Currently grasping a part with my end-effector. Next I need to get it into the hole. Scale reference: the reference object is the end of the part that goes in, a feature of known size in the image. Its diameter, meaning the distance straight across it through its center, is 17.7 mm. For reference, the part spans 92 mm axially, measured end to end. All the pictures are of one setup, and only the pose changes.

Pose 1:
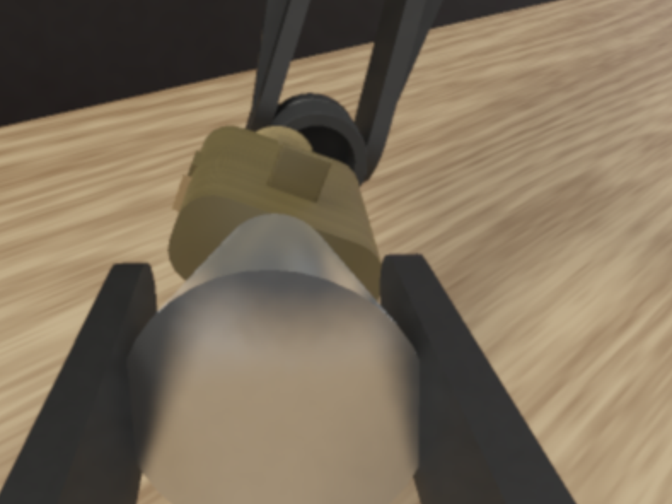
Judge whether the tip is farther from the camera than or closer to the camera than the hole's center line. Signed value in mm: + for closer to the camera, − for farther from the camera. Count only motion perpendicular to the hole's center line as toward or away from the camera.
2
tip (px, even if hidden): (277, 161)
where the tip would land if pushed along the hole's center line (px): (276, 160)
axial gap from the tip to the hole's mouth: 1 mm

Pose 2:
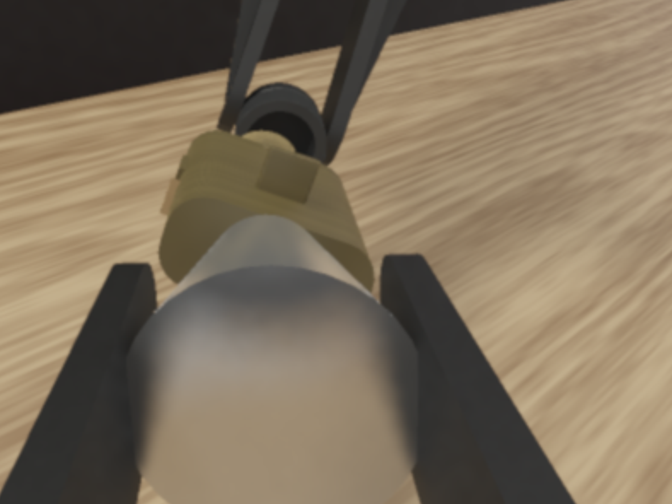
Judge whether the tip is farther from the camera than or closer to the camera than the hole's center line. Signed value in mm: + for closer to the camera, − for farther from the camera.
0
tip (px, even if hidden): (261, 166)
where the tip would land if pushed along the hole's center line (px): (261, 146)
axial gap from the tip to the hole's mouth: 17 mm

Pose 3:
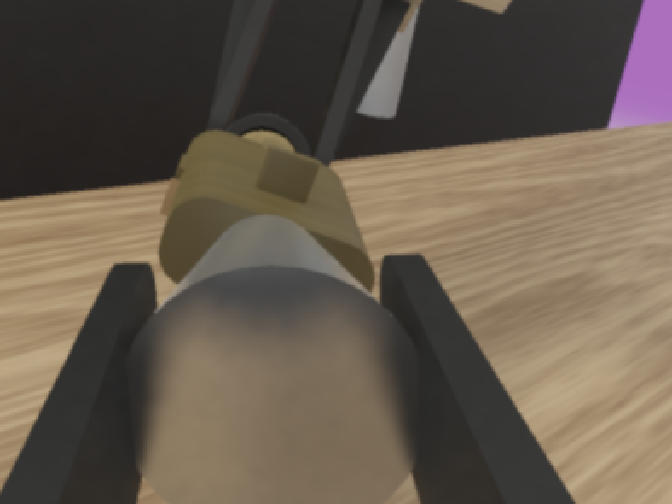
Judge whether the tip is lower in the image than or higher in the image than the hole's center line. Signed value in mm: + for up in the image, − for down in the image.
0
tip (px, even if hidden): (261, 166)
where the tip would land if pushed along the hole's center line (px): (262, 164)
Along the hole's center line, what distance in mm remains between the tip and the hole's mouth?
Hard to tell when looking along the axis: roughly 0 to 17 mm. A side view would settle it.

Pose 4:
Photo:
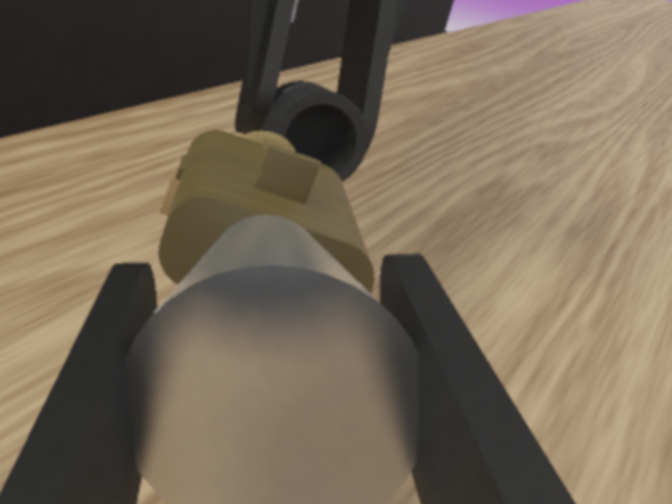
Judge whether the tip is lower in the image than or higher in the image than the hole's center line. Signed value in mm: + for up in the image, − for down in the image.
-5
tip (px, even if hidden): (261, 166)
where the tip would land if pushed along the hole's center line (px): (257, 161)
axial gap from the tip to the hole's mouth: 5 mm

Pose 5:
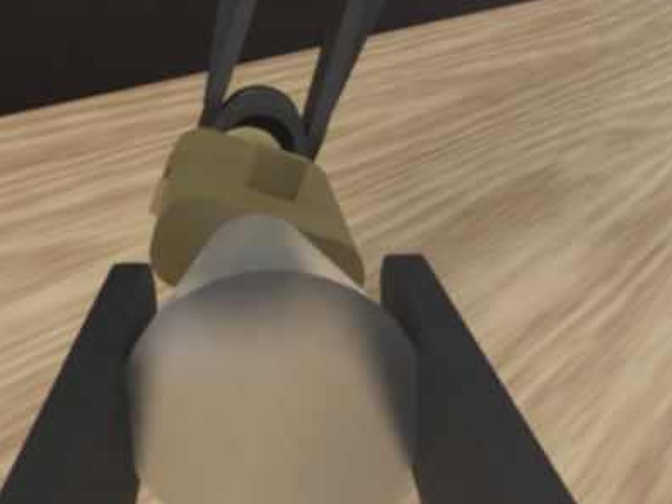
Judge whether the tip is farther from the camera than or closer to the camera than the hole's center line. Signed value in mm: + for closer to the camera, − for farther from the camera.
1
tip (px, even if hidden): (246, 162)
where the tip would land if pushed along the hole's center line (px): (246, 146)
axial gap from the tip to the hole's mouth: 14 mm

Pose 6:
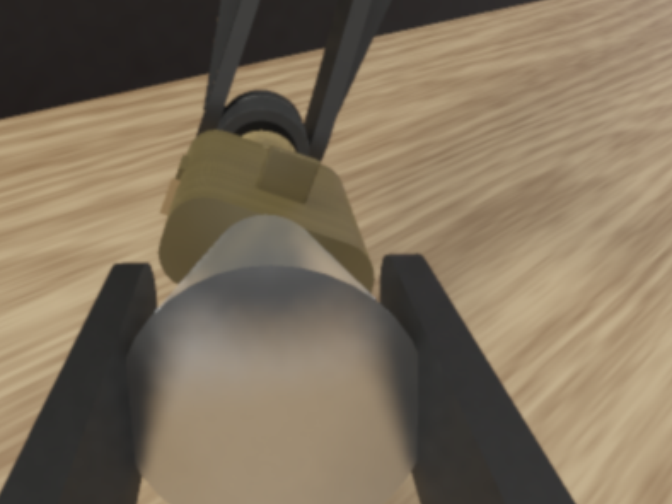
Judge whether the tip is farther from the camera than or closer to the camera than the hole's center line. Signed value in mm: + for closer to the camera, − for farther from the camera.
0
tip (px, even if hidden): (261, 166)
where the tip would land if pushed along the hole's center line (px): (261, 156)
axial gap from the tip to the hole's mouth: 8 mm

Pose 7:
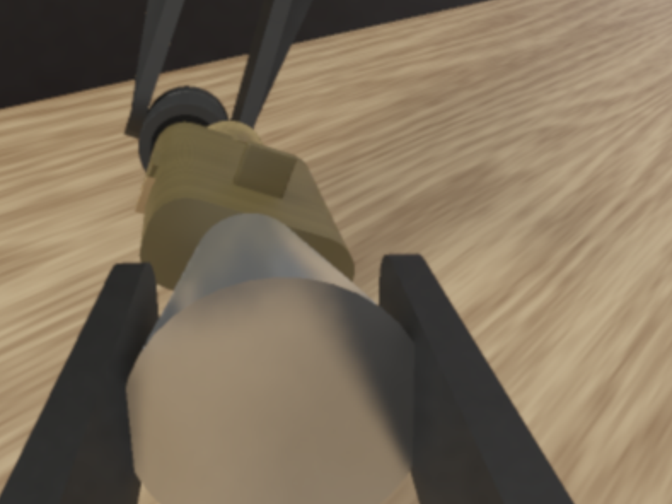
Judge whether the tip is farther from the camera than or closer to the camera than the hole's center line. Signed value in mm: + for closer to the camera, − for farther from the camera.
2
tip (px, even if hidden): (227, 155)
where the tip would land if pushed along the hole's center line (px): (226, 139)
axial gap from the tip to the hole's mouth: 15 mm

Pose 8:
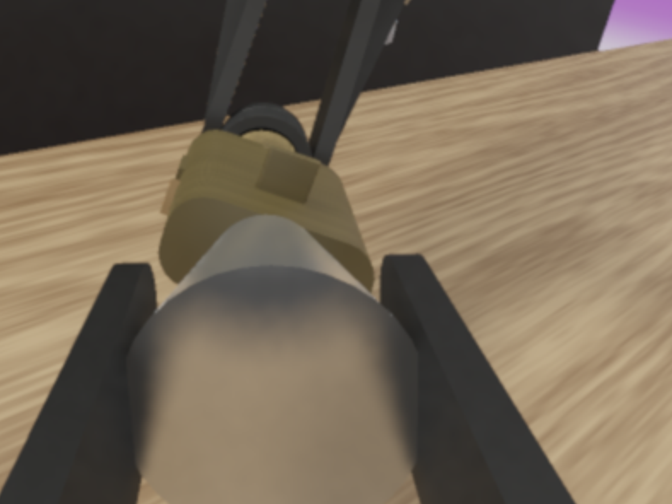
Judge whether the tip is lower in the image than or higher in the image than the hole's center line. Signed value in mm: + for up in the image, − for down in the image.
0
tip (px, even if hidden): (261, 166)
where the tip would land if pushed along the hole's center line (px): (261, 164)
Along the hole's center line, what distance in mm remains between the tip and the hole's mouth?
Hard to tell when looking along the axis: roughly 0 to 12 mm. A side view would settle it.
